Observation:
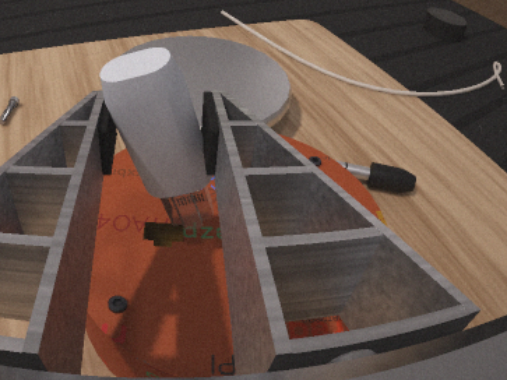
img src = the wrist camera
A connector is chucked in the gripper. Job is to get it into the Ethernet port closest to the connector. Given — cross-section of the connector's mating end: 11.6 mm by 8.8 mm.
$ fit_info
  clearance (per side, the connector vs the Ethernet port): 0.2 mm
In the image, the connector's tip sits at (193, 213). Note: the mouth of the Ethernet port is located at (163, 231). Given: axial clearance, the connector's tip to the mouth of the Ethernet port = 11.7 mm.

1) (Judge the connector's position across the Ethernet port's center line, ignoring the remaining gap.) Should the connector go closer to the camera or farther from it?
Farther

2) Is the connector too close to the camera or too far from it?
Too close

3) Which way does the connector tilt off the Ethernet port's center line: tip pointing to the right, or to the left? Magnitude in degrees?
Right, 16.7°

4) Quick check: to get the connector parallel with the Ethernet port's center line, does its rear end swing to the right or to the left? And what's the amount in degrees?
Right, 16.7°

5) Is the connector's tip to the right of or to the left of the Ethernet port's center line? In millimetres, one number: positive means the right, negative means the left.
8.2

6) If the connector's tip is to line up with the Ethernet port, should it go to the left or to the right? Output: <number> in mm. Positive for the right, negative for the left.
-8.2

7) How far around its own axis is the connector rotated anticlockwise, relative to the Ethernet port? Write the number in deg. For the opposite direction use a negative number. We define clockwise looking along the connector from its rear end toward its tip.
4.0

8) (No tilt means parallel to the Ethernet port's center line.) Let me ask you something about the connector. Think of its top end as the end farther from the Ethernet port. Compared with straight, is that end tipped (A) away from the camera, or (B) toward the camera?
B

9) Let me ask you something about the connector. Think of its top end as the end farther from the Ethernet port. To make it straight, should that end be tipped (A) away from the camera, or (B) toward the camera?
A
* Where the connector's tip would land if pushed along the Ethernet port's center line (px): (190, 238)
